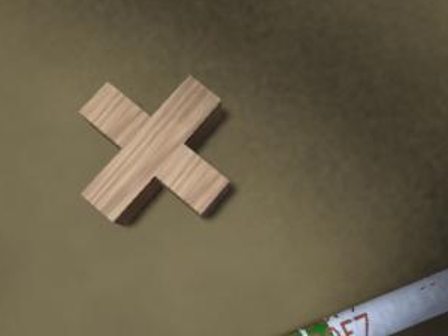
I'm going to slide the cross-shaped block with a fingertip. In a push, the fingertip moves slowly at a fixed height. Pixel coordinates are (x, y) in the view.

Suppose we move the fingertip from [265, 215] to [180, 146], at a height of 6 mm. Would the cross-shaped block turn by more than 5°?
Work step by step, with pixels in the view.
In the view, it goes mostly left.
The center of mass is at [156, 152].
The push's line passes above the center of mass.
Pushing left, above the center of mass, turns it counterclockwise.
Answer: Yes
